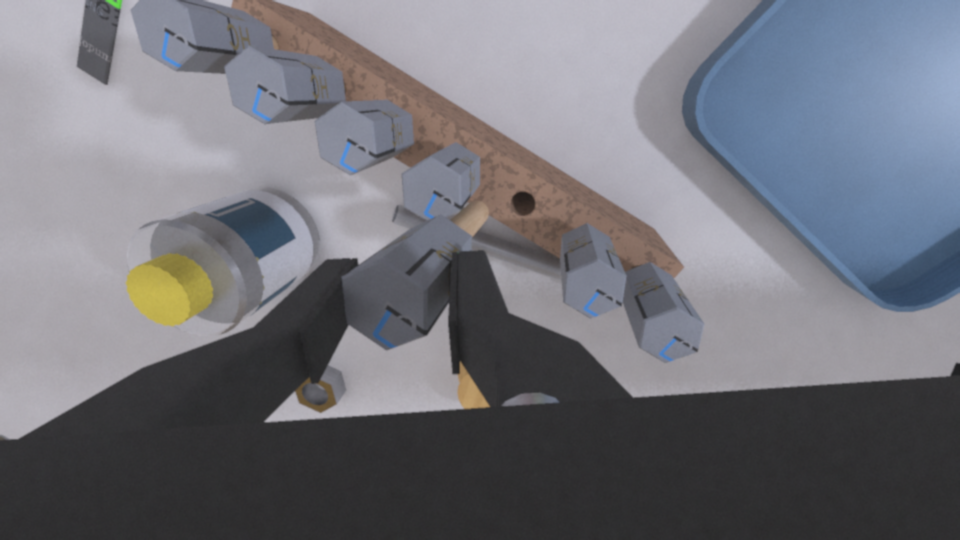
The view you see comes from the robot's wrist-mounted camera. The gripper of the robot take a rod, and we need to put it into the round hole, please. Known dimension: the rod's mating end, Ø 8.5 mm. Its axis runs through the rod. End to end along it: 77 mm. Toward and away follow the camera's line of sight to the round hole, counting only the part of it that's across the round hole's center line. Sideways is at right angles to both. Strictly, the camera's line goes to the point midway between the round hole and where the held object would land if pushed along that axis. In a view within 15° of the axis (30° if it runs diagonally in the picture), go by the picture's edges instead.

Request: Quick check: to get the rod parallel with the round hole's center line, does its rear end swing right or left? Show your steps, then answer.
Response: Tip at (477, 212)
50 mm back along its center line: (431, 258)
If it were straight, that would be at (444, 267)
The difference has a component of 15.5 px left
At about 4.13 px/mm, that's 15.5 / 4.13 = 3.8 mm
Its rear end leans asin(3.8 / 50) = 4° that way, so its tip points right
=> right
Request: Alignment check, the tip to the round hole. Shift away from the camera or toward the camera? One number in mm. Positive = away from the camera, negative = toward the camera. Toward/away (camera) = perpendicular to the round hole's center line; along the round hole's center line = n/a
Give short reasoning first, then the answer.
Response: Tip at (477, 212), round hole at (522, 203)
Gap along the axis ≈ 10.7 mm
Pushed straight in, it lands at (481, 205)
Its miss has a component of 16.7 px away from the camera
Scale that way ≈ 2.62 px/mm
Offset = 16.7 / 2.62 = 6.4 mm
=> -6.4
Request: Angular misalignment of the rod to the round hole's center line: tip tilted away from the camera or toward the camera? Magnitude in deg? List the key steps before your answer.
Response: Tip at (477, 212)
50 mm back along its center line: (431, 258)
If it were straight, that would be at (444, 267)
The difference has a component of 3.1 px toward the camera
At about 3.71 px/mm, that's 3.1 / 3.71 = 0.8 mm
Its rear end leans asin(0.8 / 50) = 1° that way, so its tip points away from the camera
=> 1 degree away
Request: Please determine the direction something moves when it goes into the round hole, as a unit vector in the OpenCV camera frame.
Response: [0.15, -0.39, 0.91]
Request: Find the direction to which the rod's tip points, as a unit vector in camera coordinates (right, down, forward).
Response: [0.21, -0.35, 0.91]
